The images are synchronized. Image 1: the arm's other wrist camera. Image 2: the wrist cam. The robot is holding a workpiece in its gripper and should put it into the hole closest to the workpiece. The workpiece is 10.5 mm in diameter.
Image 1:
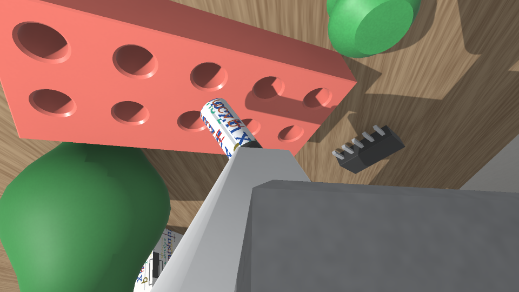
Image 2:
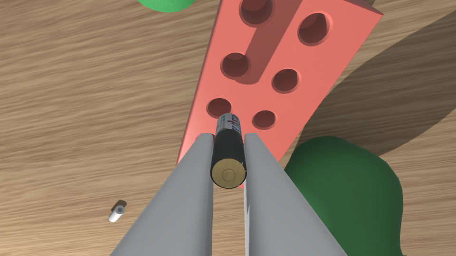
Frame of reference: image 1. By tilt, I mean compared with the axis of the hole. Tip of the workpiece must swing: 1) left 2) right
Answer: 2

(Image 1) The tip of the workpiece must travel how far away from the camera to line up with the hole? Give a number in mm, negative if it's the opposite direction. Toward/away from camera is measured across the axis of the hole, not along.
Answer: -4.4

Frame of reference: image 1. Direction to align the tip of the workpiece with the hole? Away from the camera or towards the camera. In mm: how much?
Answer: 4.4 mm towards
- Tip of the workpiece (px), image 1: (213, 109)
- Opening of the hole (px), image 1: (209, 77)
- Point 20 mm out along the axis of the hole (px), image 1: (215, 119)
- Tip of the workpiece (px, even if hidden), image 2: (228, 123)
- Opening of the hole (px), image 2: (219, 108)
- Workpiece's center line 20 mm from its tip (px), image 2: (228, 140)
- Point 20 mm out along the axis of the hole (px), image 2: (218, 137)
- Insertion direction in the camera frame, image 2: [0.00, -0.67, 0.75]
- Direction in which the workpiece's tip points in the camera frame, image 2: [0.00, -0.34, 0.94]
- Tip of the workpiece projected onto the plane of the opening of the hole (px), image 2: (228, 108)
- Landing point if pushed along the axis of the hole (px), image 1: (210, 87)
